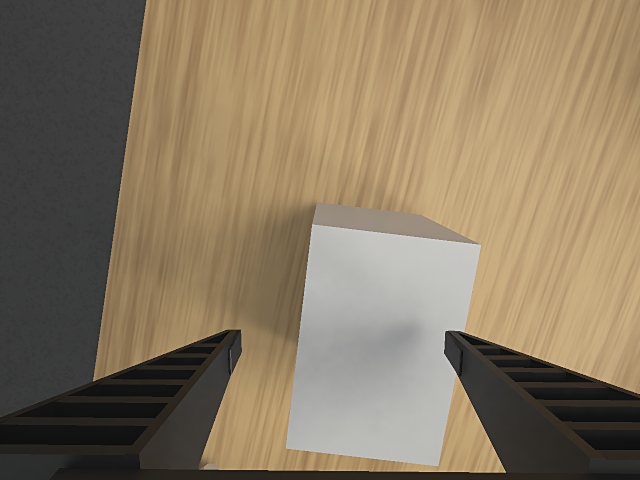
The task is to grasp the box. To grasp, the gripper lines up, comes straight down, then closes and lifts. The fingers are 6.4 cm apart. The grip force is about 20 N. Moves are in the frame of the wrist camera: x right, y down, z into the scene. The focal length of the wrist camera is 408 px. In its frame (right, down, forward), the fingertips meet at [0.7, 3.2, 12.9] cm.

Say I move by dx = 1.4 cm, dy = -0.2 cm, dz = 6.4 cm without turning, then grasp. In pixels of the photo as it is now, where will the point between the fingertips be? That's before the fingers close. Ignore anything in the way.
[365, 302]

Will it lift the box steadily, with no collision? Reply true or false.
true

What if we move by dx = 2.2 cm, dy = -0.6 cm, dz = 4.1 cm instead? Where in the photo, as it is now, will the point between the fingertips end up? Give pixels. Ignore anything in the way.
[391, 303]

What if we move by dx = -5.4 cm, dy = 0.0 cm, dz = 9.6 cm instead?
[235, 298]

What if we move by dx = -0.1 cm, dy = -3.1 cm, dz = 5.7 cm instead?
[333, 242]

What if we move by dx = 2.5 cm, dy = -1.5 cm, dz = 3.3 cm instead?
[400, 283]
